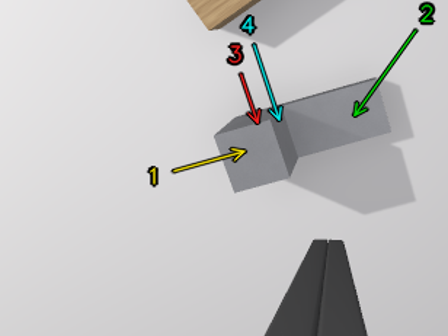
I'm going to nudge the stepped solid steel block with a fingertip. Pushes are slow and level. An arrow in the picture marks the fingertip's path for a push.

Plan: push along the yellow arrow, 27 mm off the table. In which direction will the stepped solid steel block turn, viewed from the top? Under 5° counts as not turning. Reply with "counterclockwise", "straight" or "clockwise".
straight
